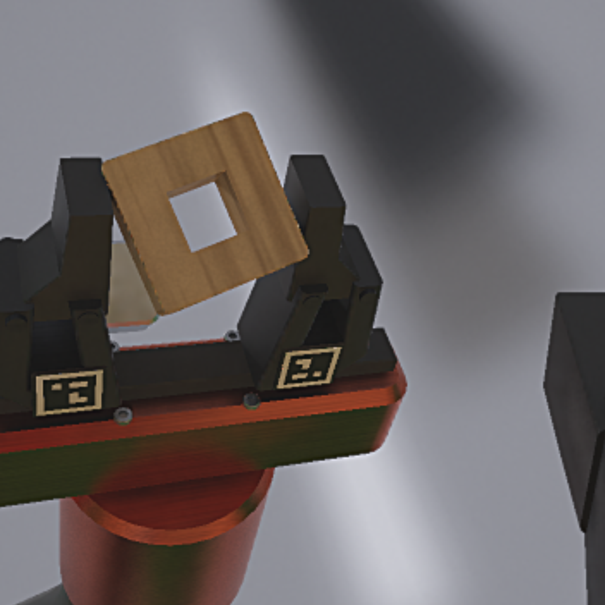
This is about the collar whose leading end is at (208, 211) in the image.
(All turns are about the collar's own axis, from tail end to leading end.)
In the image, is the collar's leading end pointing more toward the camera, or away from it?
Toward
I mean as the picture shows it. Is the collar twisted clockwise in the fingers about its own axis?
No
